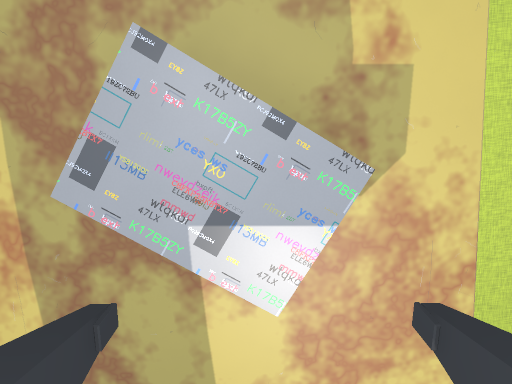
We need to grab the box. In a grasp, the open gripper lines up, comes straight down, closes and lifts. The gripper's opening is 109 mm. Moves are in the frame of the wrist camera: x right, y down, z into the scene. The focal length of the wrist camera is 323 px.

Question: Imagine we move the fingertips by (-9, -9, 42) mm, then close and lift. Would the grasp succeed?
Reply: No.
